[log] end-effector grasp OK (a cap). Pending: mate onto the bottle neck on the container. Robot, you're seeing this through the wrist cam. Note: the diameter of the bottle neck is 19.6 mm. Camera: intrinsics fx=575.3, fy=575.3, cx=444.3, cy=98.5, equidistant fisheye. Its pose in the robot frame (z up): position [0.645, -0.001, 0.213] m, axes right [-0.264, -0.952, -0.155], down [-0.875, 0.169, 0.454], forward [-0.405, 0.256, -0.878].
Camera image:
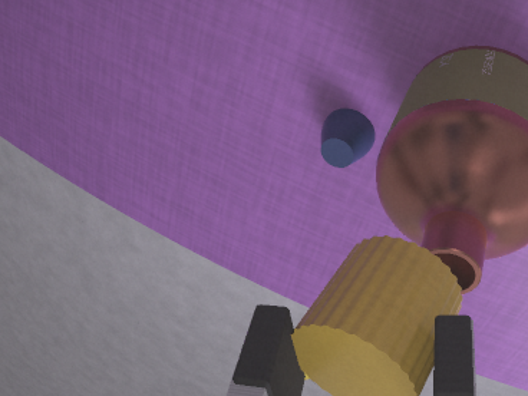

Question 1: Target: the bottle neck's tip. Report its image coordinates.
[447, 273]
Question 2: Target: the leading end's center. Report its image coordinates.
[403, 283]
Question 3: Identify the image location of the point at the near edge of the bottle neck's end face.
[454, 249]
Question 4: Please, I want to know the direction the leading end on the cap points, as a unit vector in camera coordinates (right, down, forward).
[0.34, -0.45, 0.83]
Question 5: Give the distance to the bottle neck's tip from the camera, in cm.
16.9 cm
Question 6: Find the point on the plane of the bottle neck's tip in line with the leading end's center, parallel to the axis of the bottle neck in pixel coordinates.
[434, 182]
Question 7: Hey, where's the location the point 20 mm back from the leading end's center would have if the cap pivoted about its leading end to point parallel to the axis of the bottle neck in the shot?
[381, 358]
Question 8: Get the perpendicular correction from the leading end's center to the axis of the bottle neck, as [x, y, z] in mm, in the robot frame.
[-32.1, 5.1, 0.0]
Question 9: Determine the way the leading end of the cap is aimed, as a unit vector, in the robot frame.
[-0.03, -0.19, -0.98]
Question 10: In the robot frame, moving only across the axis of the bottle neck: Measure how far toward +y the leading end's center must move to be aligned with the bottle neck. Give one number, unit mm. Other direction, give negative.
5
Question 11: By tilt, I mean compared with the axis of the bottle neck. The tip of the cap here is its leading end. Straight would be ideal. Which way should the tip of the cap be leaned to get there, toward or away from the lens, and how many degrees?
Away from the lens, 3.1°
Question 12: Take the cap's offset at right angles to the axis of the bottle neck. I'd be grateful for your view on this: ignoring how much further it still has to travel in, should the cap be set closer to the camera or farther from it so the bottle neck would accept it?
farther
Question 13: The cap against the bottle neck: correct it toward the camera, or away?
away
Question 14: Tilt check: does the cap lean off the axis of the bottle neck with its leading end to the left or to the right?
Right
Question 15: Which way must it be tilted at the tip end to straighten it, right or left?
left
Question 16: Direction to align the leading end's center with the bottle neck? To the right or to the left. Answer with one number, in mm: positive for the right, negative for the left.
10
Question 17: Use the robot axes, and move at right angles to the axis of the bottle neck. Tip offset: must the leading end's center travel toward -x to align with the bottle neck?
Yes
